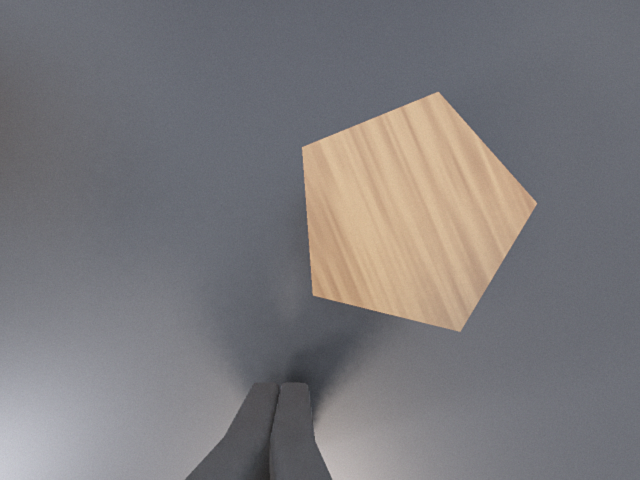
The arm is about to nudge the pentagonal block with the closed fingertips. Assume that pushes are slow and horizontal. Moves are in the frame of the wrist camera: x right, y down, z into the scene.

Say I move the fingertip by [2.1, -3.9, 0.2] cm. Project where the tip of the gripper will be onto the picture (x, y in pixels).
[370, 253]

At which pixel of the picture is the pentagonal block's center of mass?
[392, 223]

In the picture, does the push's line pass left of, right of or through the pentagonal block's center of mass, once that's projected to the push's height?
Through it

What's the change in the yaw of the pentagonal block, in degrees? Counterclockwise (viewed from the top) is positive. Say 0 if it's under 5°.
0
